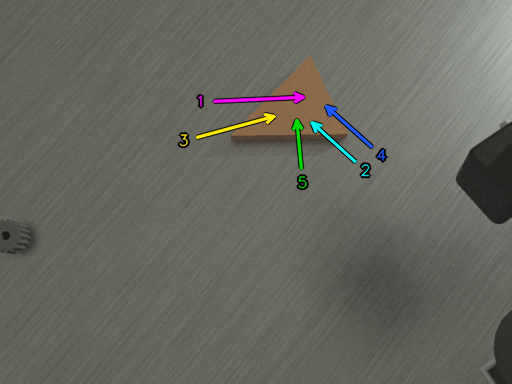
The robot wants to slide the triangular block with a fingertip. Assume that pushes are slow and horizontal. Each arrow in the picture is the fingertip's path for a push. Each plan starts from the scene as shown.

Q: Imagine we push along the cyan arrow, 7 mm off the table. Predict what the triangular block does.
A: It slides, and turns counterclockwise by about 25° (seen from above).

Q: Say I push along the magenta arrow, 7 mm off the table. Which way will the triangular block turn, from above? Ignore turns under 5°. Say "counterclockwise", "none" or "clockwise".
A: clockwise

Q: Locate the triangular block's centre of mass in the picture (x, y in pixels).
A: (295, 110)
